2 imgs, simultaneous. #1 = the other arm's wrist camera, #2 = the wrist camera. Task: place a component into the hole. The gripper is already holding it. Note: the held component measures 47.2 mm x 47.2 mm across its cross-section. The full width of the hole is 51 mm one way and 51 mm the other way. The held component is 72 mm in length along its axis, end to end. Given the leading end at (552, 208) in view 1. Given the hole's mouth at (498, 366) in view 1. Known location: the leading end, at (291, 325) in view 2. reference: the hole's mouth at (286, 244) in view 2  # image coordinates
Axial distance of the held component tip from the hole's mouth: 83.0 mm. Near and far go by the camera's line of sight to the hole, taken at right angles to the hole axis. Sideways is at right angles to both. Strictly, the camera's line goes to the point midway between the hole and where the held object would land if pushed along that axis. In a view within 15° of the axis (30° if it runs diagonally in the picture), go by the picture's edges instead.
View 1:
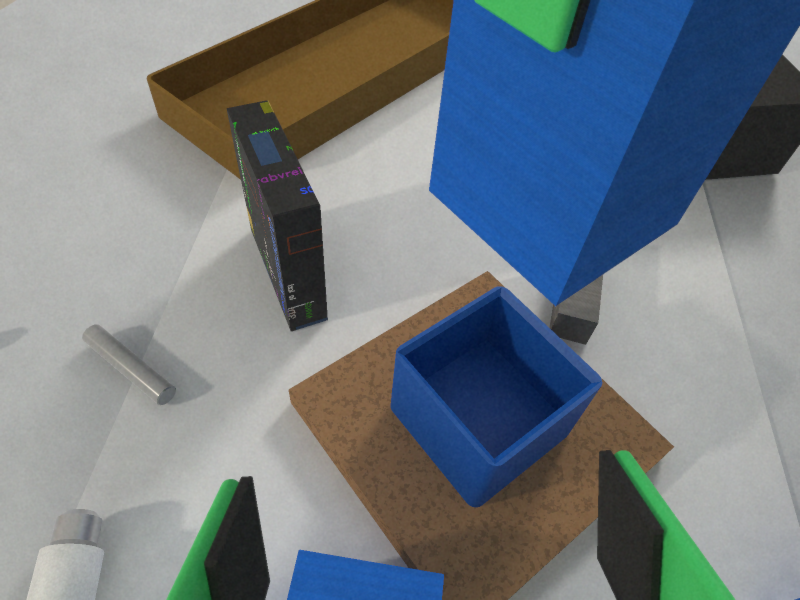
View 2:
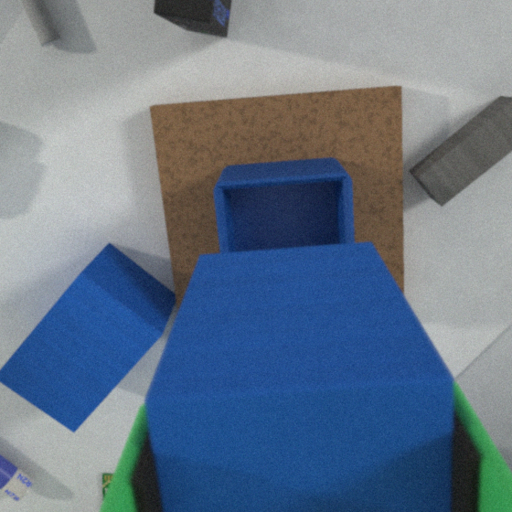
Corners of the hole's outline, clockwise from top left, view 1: (404, 353), (501, 292), (593, 380), (495, 456)
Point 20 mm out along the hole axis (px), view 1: (509, 337)
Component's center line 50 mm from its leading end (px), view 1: (617, 28)
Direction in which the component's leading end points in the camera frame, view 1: [-0.06, 0.60, 0.80]
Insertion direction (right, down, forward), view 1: [-0.06, 0.60, 0.80]
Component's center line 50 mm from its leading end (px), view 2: (300, 434)
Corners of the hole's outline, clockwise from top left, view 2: (221, 190), (343, 181), (348, 294), (233, 302)
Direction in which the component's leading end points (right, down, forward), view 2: [-0.01, -0.28, 0.96]
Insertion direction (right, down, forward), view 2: [-0.01, -0.28, 0.96]
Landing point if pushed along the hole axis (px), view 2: (284, 241)
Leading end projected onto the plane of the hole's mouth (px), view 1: (494, 366)
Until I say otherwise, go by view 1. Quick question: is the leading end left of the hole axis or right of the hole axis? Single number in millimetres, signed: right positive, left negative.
-1.5
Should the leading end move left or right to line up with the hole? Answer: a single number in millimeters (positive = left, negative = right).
-1.5
